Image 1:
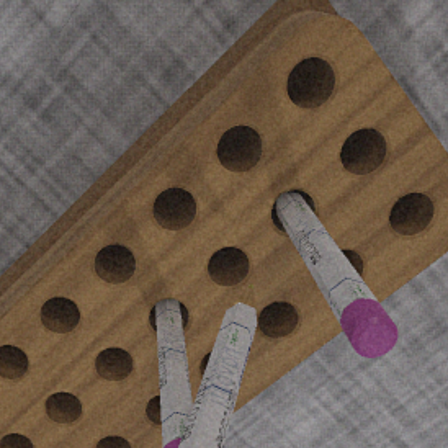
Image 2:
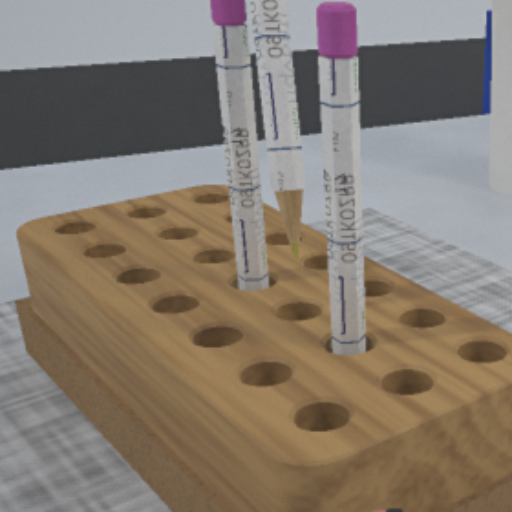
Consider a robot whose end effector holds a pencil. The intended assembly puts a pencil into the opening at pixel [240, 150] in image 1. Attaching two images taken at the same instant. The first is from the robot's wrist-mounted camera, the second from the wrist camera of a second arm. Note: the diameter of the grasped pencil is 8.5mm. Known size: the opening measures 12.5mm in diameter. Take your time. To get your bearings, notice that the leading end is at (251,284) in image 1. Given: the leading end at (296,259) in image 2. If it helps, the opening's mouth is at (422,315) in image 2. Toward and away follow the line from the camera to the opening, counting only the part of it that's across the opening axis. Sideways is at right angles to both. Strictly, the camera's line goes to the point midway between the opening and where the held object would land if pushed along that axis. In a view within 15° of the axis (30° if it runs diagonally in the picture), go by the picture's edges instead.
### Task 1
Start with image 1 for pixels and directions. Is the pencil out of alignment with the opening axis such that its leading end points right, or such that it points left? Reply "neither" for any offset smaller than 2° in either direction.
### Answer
right
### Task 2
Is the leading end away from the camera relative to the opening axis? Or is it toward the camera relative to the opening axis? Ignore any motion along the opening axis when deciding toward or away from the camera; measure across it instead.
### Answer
away
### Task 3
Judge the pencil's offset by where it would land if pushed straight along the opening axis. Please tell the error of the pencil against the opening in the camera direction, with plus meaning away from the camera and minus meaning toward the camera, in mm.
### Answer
+30.4 mm
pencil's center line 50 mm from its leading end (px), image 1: (219,389)
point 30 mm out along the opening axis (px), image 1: (256,177)
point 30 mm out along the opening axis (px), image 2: (422,209)
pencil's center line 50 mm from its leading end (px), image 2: (274,57)
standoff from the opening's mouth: 16.4 mm
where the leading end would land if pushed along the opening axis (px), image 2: (300,316)
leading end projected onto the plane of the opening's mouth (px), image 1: (244,263)
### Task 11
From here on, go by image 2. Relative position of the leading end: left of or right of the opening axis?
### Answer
left
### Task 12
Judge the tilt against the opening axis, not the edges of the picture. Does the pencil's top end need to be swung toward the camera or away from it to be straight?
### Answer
The top end needs to be swung toward the camera.
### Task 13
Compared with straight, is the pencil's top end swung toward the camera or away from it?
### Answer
The top end is swung away from the camera.
